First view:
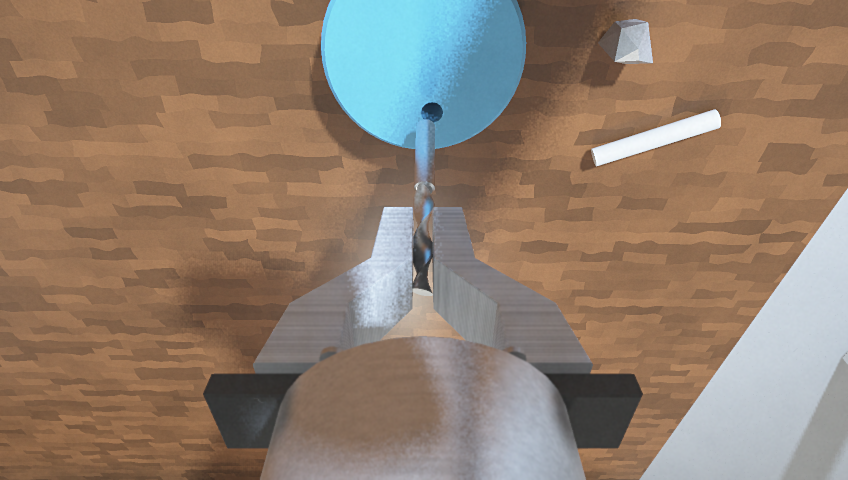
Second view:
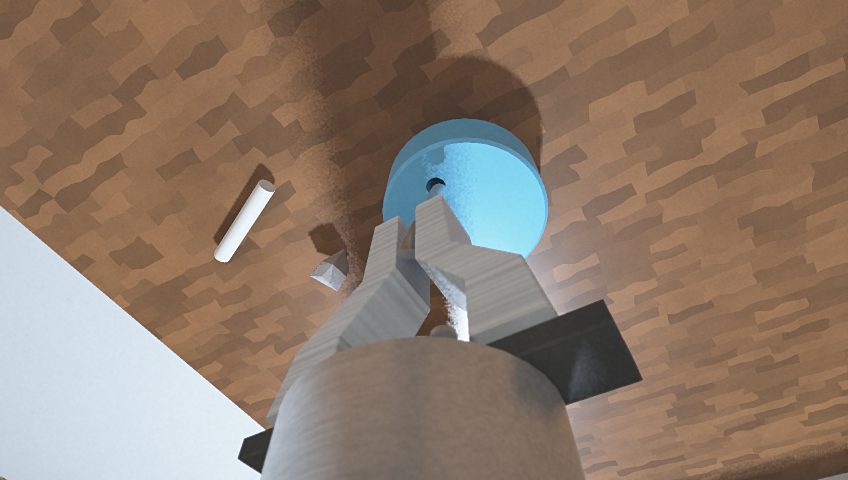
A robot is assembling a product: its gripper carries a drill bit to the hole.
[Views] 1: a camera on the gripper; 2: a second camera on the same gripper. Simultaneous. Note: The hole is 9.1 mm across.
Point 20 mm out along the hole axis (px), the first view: (432, 135)
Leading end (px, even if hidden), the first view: (425, 125)
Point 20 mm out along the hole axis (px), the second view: (435, 207)

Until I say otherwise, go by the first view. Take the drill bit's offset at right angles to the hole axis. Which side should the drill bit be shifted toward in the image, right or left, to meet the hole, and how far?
Right, 2.6 mm

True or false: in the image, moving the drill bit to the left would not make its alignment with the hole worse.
False
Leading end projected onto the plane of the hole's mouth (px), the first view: (425, 114)
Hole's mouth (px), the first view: (431, 112)

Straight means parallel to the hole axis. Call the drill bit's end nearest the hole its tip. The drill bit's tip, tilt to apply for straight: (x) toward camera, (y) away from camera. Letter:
y

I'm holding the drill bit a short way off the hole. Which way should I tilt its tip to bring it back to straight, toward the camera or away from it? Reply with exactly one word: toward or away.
away
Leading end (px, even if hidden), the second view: (439, 191)
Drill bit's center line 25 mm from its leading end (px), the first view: (424, 171)
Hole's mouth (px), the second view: (435, 186)
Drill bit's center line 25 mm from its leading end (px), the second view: (432, 207)
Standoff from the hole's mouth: 9.6 mm

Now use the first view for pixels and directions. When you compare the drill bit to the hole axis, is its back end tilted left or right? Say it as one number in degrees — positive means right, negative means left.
-1.3

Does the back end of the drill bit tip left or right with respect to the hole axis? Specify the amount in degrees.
1.3 degrees left

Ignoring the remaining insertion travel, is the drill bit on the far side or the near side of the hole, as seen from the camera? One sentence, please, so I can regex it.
It is on the far side.

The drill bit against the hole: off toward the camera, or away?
away
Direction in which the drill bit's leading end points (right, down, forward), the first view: [0.02, -0.82, 0.57]
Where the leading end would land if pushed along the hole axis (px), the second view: (439, 182)
